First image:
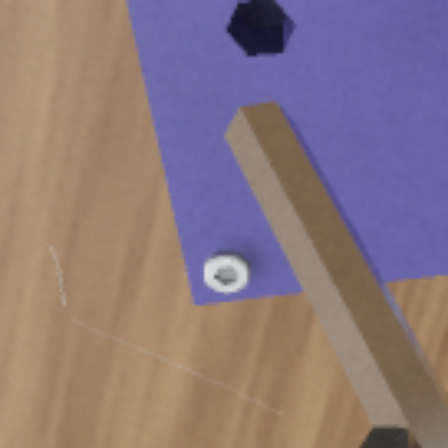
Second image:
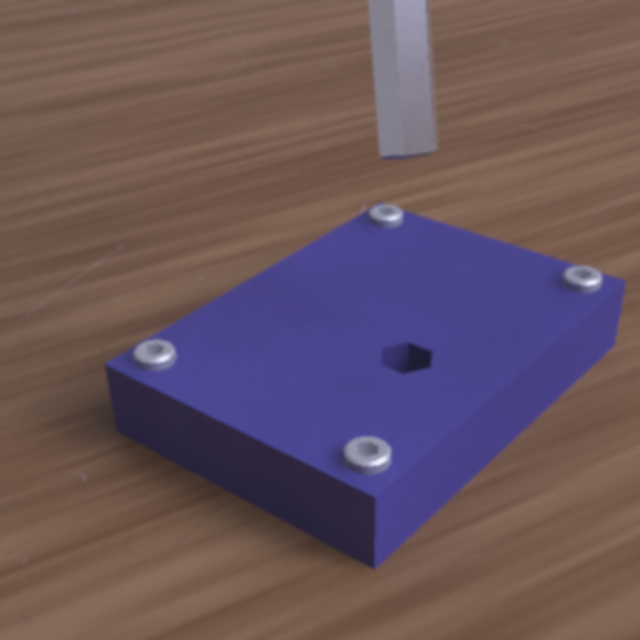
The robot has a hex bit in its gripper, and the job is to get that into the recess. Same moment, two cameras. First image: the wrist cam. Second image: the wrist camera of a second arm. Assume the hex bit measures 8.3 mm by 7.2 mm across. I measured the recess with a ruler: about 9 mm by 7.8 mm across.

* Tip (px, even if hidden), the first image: (258, 126)
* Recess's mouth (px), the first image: (260, 27)
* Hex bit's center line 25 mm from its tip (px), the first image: (328, 256)
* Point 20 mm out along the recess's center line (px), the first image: (260, 90)
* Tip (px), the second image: (409, 156)
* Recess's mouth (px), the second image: (406, 357)
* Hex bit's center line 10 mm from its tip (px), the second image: (404, 76)
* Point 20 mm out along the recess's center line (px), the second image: (410, 238)
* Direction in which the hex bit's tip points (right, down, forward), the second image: [0.10, 0.94, 0.34]
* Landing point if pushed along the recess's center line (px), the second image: (402, 360)
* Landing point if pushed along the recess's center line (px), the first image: (259, 21)
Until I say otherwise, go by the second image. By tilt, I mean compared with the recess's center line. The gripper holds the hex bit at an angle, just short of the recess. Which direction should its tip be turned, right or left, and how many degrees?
Left, 6 degrees
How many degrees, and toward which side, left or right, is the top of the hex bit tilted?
6 degrees, left
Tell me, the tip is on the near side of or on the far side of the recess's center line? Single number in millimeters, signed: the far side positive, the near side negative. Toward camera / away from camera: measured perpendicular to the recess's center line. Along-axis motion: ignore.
-1
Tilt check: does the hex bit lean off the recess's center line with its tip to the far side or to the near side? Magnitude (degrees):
18° to the near side
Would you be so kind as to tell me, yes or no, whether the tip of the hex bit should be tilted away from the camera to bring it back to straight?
Yes
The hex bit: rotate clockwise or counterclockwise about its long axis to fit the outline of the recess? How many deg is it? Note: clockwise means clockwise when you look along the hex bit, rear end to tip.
4° counterclockwise
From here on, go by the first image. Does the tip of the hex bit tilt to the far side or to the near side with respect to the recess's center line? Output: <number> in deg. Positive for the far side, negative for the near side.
-9
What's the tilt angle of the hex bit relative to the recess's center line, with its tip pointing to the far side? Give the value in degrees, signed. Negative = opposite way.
-9
